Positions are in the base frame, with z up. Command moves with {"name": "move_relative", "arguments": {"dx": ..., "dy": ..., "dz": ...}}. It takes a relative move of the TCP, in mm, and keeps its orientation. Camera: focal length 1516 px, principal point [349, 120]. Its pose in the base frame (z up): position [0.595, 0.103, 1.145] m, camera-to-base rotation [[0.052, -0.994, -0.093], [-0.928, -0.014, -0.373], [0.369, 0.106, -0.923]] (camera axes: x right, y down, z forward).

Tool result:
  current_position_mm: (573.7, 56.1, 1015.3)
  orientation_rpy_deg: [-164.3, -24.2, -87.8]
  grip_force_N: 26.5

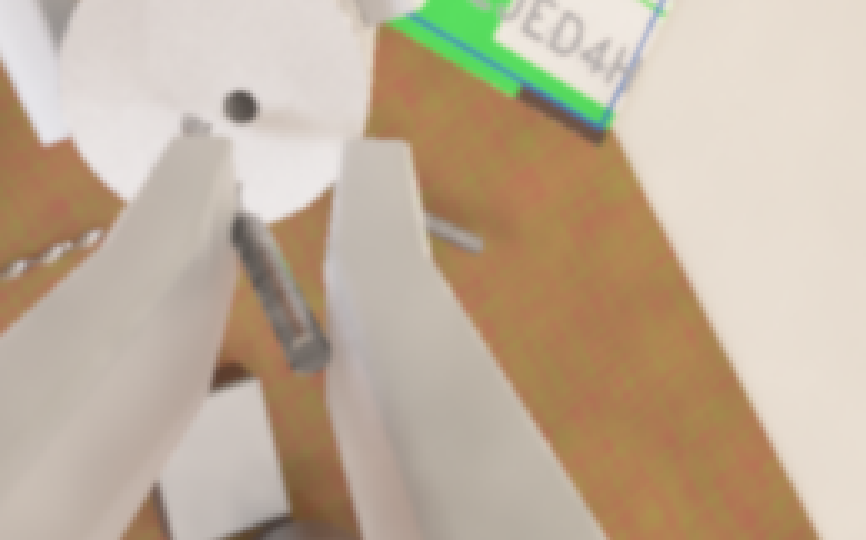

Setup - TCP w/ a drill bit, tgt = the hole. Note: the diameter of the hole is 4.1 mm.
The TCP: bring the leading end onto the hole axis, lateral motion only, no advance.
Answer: {"name": "move_relative", "arguments": {"dx": 0.5, "dy": -4.1, "dz": 2.0}}
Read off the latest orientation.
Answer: [-164.3, -24.2, -87.8]
